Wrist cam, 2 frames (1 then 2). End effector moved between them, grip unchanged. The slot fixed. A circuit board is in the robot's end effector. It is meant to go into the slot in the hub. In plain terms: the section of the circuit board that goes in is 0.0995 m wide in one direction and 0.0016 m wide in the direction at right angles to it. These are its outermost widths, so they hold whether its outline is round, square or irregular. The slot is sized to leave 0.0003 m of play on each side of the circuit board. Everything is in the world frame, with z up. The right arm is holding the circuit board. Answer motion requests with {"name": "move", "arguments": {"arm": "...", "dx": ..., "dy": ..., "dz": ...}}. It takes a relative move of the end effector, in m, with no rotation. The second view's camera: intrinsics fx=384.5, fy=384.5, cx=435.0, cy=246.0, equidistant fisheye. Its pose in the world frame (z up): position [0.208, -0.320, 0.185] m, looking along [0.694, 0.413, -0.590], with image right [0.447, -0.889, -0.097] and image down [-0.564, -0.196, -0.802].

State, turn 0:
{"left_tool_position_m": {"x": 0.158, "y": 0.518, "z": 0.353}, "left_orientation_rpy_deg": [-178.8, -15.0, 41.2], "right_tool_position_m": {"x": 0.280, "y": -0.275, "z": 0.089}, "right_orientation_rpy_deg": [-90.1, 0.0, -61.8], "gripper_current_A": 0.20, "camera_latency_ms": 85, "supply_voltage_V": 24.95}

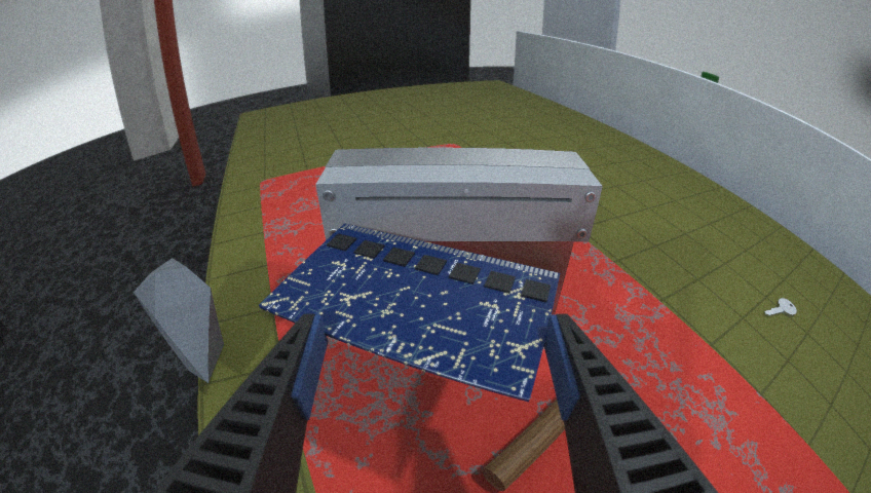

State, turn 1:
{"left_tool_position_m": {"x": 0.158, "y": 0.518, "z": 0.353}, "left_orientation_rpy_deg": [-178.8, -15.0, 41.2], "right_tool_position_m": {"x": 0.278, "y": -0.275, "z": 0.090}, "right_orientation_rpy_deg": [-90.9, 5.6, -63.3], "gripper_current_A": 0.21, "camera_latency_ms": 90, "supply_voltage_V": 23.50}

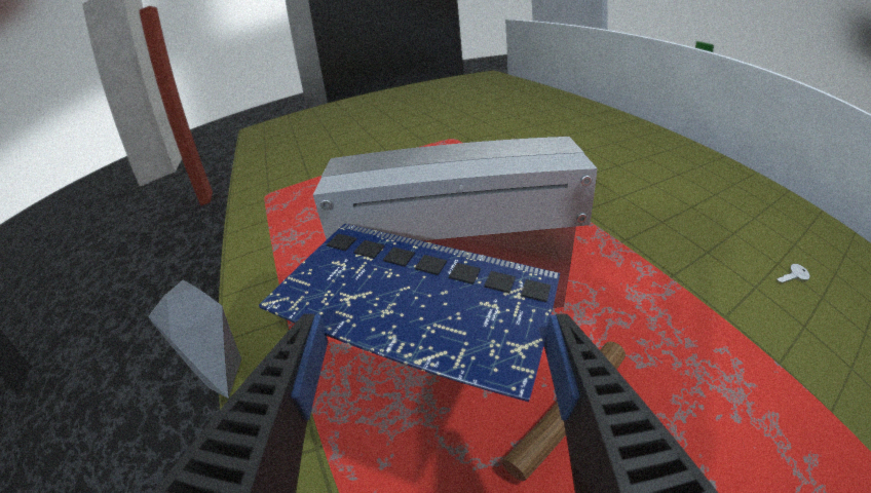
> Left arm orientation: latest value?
[-178.8, -15.0, 41.2]
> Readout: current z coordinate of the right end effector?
0.090 m
